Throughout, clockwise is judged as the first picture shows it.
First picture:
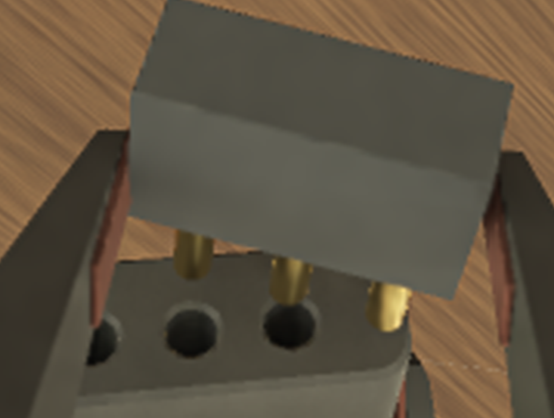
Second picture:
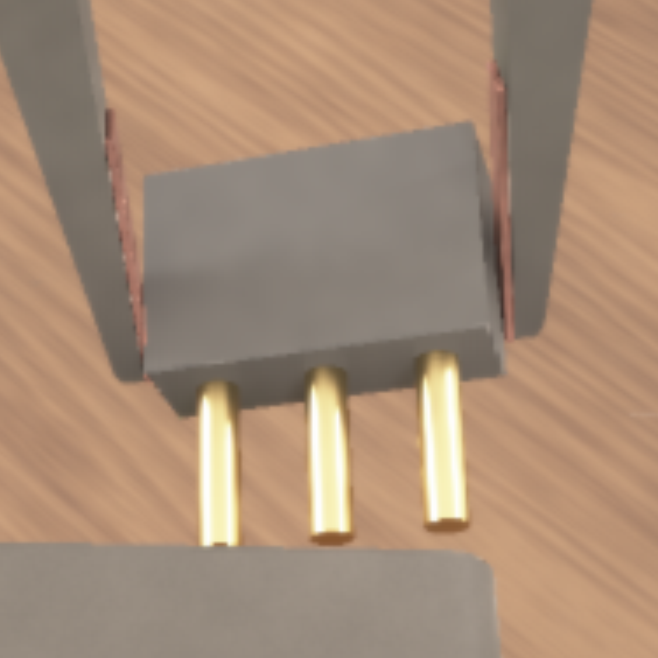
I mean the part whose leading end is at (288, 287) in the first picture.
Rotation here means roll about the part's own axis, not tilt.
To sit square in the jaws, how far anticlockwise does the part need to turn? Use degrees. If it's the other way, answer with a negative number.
11.0
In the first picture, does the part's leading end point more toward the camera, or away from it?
Away
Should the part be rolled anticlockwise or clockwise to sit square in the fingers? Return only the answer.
Anticlockwise
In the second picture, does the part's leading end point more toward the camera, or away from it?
Toward
